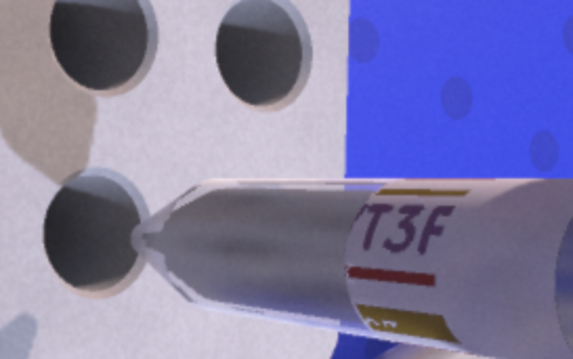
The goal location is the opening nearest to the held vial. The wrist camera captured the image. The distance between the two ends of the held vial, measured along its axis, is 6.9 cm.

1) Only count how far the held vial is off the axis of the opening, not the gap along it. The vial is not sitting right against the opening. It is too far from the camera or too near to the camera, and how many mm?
Too near to the camera, by 1 mm.
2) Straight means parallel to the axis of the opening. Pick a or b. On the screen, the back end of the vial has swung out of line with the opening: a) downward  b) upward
a
